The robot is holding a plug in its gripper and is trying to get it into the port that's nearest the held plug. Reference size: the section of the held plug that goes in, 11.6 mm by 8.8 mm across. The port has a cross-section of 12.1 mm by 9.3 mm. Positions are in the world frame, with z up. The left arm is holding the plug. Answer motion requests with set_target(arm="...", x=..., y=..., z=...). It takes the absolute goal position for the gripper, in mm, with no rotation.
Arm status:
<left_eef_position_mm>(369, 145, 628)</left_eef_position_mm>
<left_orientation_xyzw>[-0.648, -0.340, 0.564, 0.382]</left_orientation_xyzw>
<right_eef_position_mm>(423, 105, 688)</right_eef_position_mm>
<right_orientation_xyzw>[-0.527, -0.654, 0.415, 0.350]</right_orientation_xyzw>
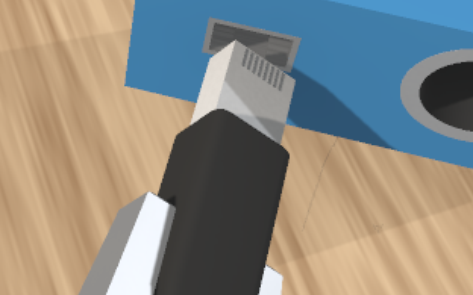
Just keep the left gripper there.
set_target(arm="left", x=369, y=145, z=628)
